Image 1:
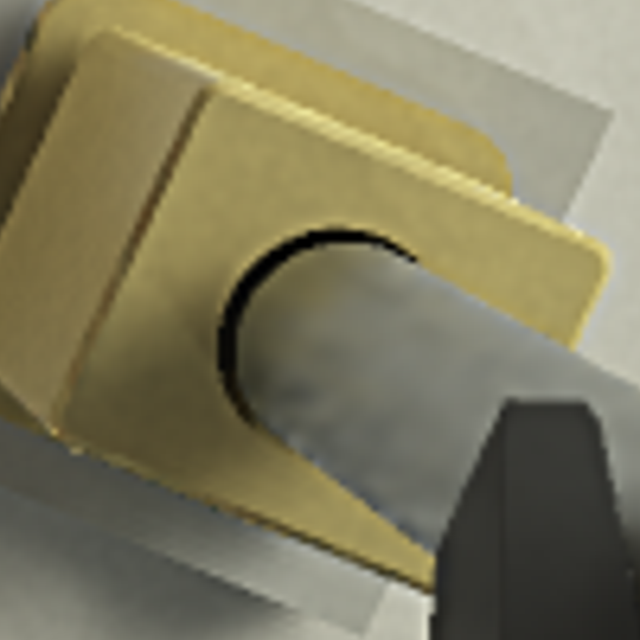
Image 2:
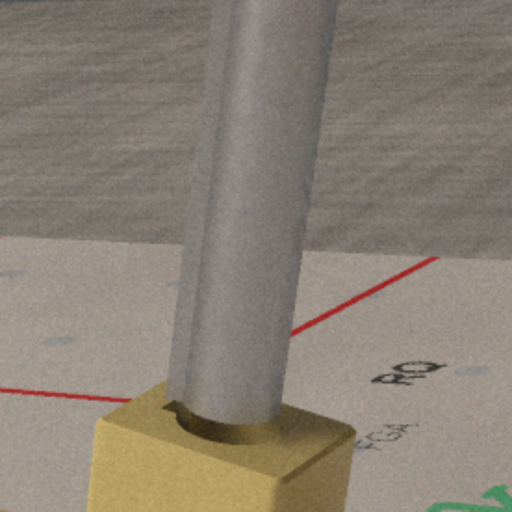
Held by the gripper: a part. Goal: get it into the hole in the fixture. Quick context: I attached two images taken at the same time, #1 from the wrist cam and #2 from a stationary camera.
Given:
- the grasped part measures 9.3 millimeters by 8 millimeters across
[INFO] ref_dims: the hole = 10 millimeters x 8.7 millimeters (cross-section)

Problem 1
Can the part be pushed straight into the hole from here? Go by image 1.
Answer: Not yet. Twist the part 21.6° clockwise, as seen from its rear end. Then guide it straight in.
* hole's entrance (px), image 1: [332, 343]
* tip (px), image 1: [343, 349]
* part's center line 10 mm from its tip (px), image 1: [410, 393]
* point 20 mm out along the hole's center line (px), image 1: [472, 435]
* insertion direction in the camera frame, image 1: [-0.01, -0.21, 0.98]
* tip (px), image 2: [231, 404]
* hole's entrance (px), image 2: [228, 422]
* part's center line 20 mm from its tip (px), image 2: [262, 167]
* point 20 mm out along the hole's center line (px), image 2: [260, 187]
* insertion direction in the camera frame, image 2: [-0.13, 0.90, 0.42]
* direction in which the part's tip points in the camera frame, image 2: [-0.13, 0.90, 0.42]
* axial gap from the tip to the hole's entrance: 1.6 mm
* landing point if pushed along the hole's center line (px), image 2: [228, 422]
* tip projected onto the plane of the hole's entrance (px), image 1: [332, 342]

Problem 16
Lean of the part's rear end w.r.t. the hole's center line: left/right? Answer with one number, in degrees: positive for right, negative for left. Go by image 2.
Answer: 0.0
